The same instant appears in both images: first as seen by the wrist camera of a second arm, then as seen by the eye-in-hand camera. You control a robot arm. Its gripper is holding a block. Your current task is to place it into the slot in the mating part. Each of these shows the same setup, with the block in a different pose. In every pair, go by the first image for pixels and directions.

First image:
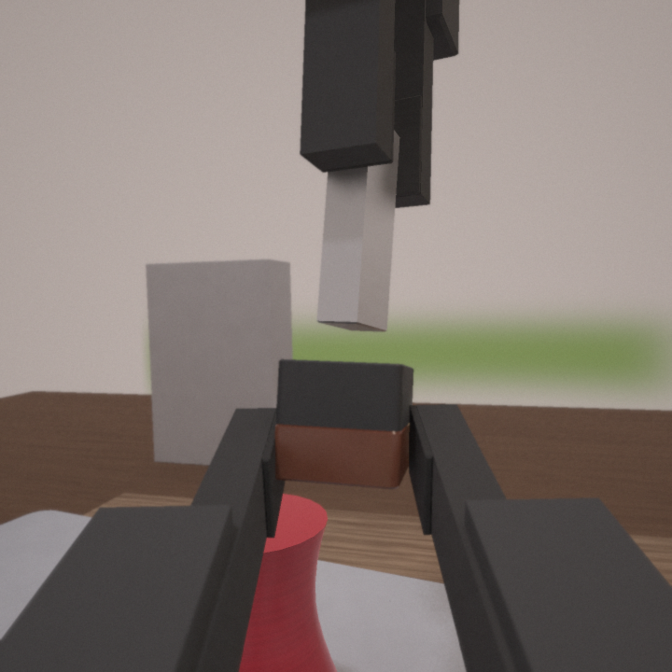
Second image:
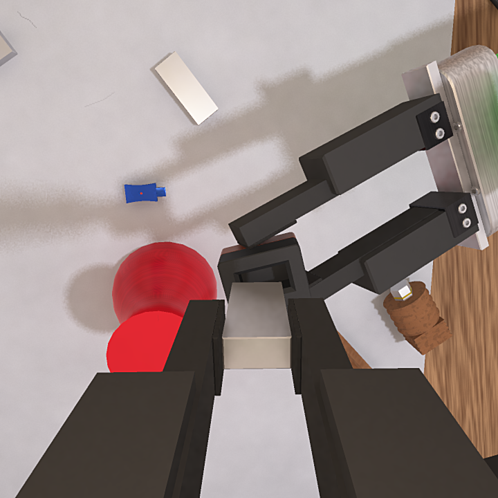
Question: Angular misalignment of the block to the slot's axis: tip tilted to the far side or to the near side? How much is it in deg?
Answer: 0°
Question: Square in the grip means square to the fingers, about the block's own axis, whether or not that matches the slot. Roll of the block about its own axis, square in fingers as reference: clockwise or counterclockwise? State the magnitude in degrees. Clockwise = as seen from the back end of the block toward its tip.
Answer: 0°
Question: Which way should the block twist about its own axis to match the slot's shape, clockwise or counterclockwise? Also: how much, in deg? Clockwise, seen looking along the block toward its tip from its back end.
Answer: 13° counterclockwise

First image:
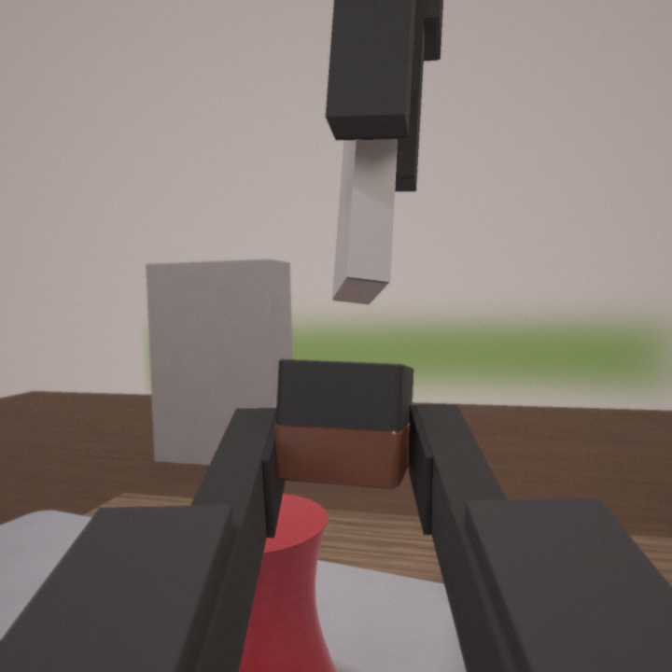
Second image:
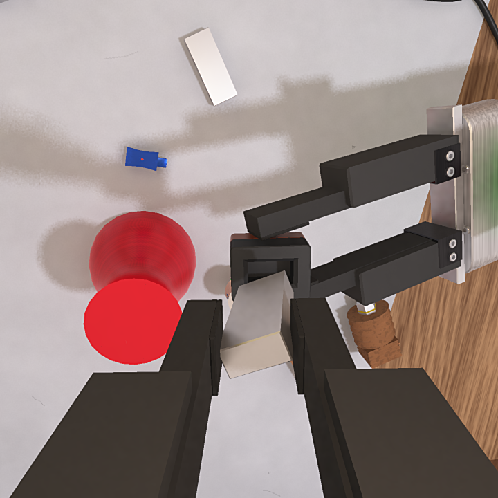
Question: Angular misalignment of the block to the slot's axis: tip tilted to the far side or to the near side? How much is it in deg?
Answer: 8° to the near side
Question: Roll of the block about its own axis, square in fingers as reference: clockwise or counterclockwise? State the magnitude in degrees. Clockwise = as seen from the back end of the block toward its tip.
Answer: 21° counterclockwise
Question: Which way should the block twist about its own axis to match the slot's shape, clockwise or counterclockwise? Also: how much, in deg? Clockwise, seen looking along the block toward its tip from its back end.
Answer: 21° clockwise

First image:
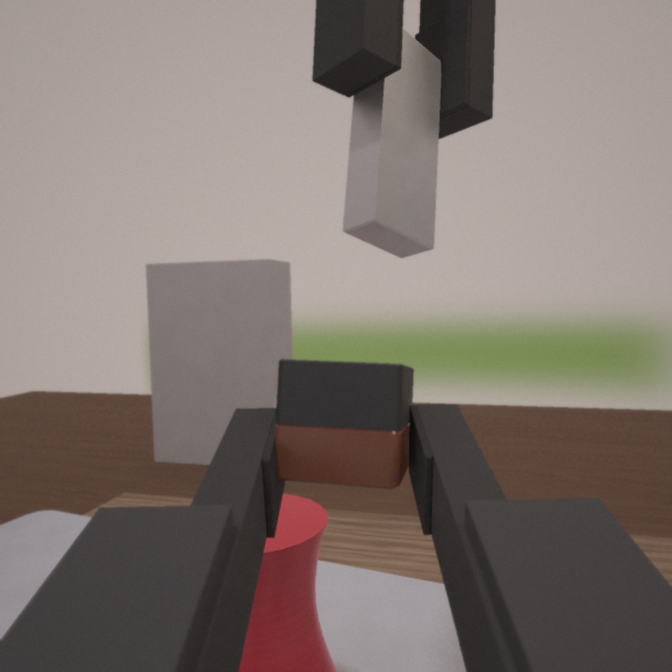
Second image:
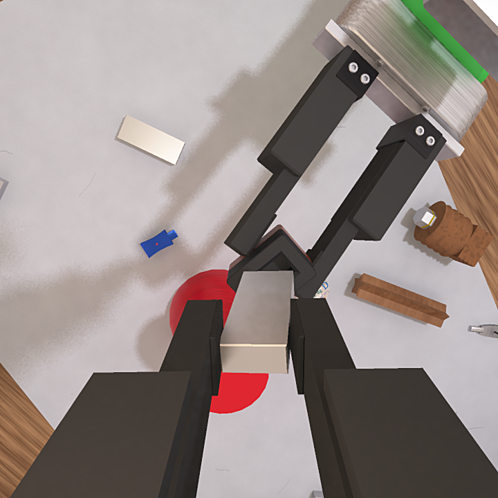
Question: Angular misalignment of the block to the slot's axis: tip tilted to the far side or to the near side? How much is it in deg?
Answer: 9° to the near side
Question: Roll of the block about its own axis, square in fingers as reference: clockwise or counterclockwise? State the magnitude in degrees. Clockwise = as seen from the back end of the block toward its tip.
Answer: 3° counterclockwise
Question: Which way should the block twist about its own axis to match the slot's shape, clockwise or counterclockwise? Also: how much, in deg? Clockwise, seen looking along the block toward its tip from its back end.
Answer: 37° counterclockwise

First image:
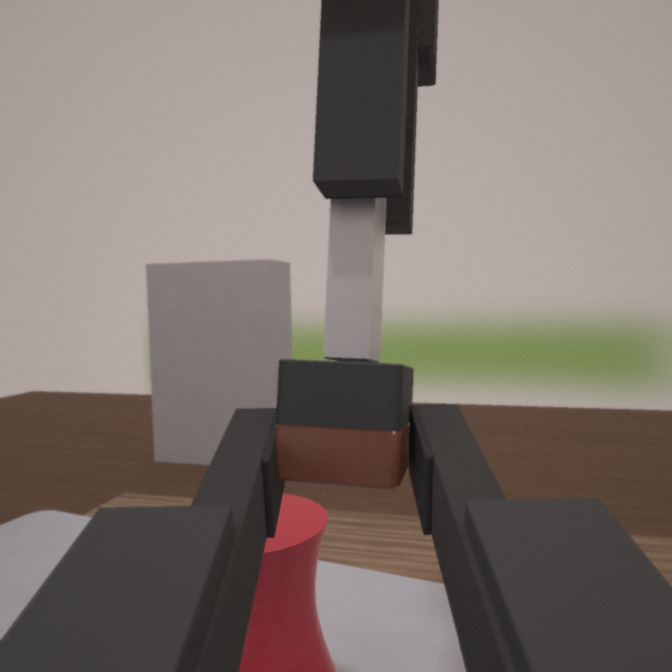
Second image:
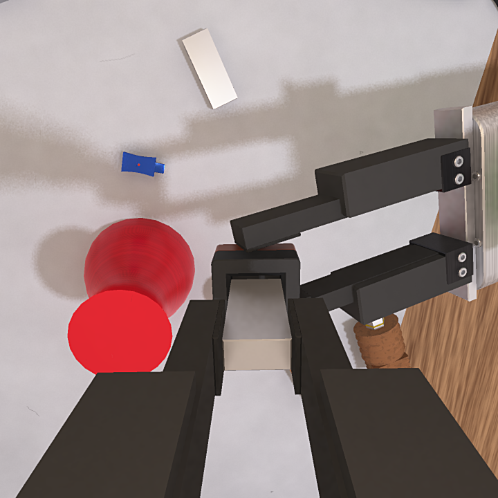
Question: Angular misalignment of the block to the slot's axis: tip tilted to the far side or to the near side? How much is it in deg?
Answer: 0°
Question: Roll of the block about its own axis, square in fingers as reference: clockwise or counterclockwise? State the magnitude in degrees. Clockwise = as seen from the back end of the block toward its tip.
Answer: 0°
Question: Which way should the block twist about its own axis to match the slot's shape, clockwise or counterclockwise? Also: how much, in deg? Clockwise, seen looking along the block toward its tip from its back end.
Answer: 0°
